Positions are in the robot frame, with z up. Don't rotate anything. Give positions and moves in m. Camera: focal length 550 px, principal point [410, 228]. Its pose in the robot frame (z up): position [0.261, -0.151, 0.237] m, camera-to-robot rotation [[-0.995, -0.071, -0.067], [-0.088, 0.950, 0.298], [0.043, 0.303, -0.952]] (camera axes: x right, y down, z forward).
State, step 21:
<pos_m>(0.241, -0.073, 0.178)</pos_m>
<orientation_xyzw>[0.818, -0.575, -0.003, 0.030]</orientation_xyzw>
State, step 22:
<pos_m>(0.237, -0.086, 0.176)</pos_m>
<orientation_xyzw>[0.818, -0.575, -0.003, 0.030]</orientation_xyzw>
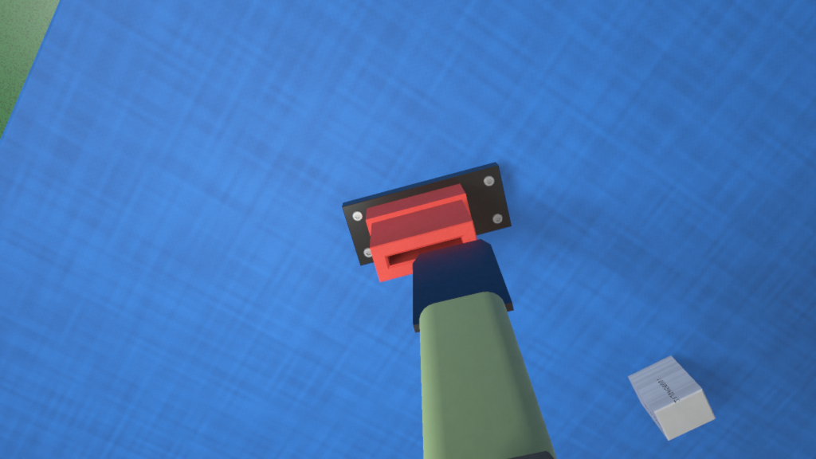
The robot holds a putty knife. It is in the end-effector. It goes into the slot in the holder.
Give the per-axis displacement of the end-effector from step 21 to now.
(-0.004, -0.013, -0.002)

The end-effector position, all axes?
(0.237, -0.086, 0.176)

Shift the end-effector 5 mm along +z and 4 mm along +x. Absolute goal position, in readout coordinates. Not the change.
(0.241, -0.086, 0.181)
